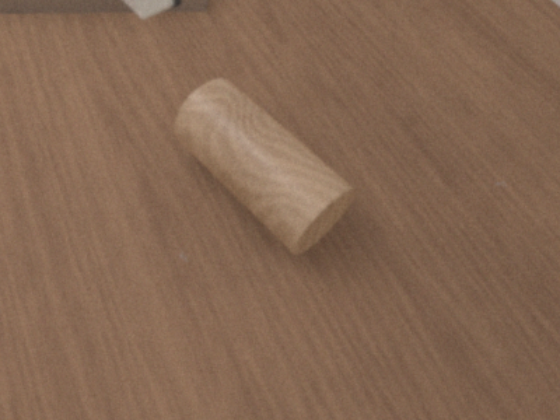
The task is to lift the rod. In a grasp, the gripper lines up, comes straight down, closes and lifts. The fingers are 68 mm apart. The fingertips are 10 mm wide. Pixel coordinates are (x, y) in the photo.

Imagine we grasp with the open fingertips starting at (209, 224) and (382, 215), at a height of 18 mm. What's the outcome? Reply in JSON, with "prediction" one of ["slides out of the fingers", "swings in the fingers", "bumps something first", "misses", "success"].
{"prediction": "slides out of the fingers"}
